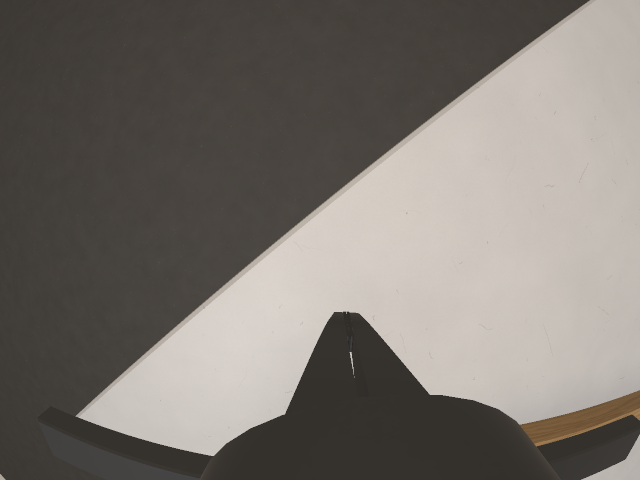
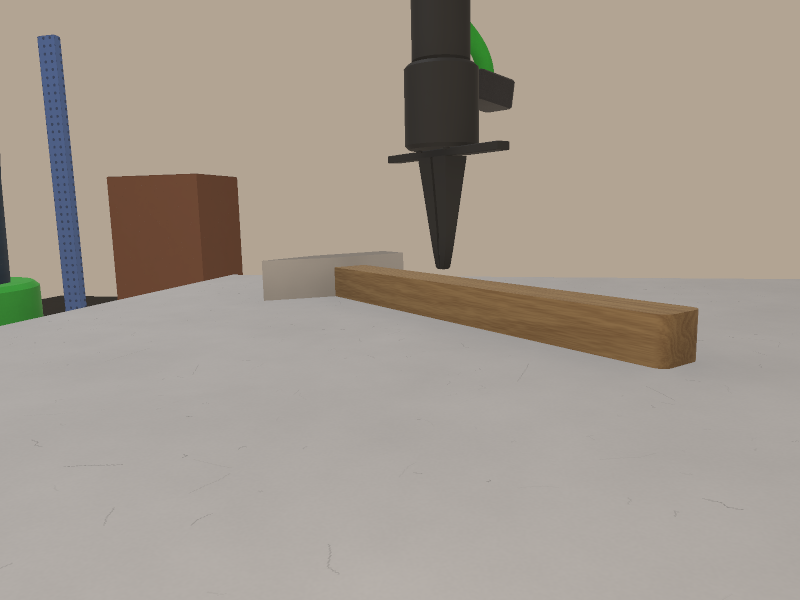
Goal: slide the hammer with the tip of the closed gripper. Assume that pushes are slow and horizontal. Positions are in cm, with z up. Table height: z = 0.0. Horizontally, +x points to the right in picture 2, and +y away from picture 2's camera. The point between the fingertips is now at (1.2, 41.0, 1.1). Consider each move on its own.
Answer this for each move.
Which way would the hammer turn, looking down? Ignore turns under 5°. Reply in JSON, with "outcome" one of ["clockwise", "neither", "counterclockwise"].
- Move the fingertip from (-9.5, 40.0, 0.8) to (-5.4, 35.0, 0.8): {"outcome": "neither"}
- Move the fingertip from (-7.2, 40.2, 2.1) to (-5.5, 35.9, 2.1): {"outcome": "neither"}
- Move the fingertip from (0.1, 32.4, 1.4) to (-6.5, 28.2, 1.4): {"outcome": "clockwise"}
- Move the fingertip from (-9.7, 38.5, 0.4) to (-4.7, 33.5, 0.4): {"outcome": "counterclockwise"}
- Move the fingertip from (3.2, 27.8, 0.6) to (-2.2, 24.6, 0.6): {"outcome": "clockwise"}
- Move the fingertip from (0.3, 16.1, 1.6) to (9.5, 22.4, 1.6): {"outcome": "counterclockwise"}
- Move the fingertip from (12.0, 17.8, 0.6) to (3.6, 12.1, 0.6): {"outcome": "clockwise"}
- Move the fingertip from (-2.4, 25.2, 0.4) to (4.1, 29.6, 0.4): {"outcome": "counterclockwise"}
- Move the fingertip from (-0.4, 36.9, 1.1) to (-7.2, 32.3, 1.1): {"outcome": "clockwise"}
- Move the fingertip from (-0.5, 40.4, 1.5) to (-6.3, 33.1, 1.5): {"outcome": "neither"}
